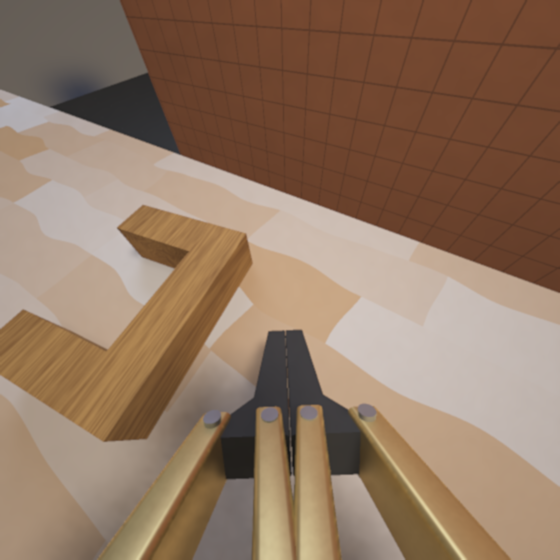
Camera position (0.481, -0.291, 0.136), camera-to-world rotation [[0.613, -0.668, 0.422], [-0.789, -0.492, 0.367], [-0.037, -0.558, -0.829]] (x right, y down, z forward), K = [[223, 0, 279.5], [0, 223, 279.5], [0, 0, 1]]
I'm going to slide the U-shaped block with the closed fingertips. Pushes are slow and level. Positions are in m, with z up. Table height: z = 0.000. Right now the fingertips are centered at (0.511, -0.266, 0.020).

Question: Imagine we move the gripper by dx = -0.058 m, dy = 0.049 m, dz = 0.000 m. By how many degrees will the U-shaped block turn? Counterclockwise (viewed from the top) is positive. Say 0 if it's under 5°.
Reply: -17
